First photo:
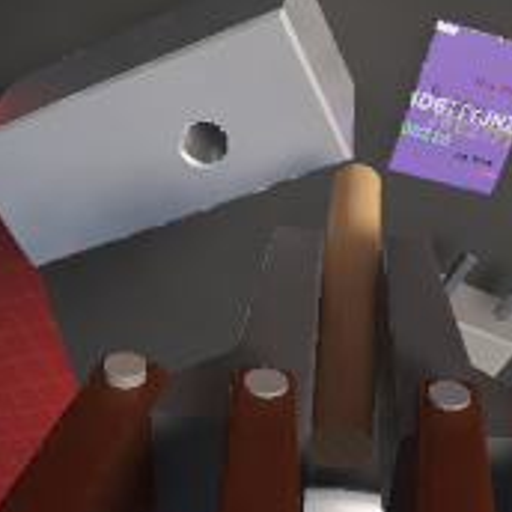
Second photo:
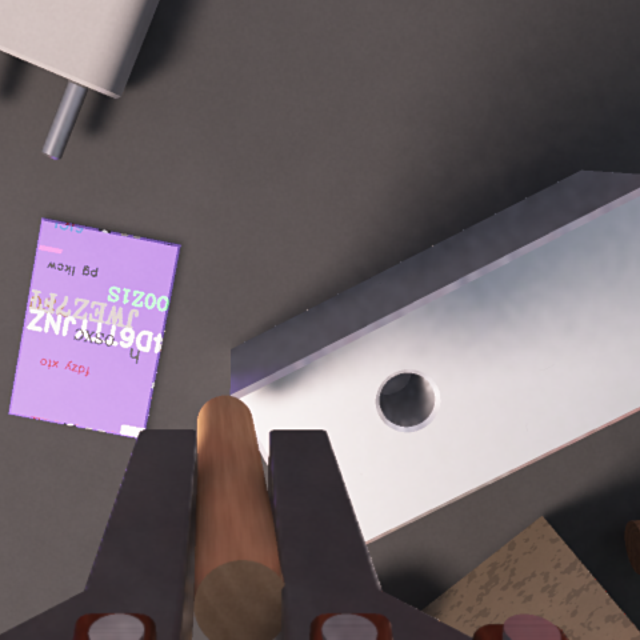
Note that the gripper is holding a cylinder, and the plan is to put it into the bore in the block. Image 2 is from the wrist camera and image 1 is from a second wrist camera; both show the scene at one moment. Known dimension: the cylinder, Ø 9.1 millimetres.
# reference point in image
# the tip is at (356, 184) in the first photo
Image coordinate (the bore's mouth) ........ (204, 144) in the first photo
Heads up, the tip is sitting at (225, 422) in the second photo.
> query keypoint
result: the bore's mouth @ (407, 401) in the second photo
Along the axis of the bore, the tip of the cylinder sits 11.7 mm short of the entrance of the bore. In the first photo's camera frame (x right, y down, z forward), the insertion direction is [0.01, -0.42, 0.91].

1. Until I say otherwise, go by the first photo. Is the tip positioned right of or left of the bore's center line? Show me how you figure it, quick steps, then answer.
Tip at (356, 184), bore at (204, 144)
Gap along the axis ≈ 11.7 mm
Pushed straight in, it lands at (356, 156)
Its miss has a component of 152.3 px right
Scale that way ≈ 4.85 px/mm
Offset = 152.3 / 4.85 = 31.4 mm
Answer: Right
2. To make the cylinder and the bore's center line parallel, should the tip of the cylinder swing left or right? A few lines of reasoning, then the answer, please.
Tip at (356, 184)
50 mm back along its center line: (343, 366)
If it were straight, that would be at (355, 363)
The difference has a component of 10.5 px left
At about 7.04 px/mm, that's 10.5 / 7.04 = 1.5 mm
Its tail end leans asin(1.5 / 50) = 2° that way, so its tip points right
Answer: Left
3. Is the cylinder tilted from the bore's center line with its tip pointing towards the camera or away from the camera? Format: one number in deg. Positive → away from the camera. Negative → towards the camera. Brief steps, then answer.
Tip at (356, 184)
50 mm back along its center line: (343, 366)
If it were straight, that would be at (355, 363)
The difference has a component of 5.3 px away from the camera
At about 5.18 px/mm, that's 5.3 / 5.18 = 1.0 mm
Its tail end leans asin(1.0 / 50) = 1° that way, so its tip points towards the camera
Answer: -1
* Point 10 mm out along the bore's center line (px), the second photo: (418, 417)
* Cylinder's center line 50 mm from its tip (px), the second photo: (236, 543)
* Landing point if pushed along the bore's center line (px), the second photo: (225, 403)
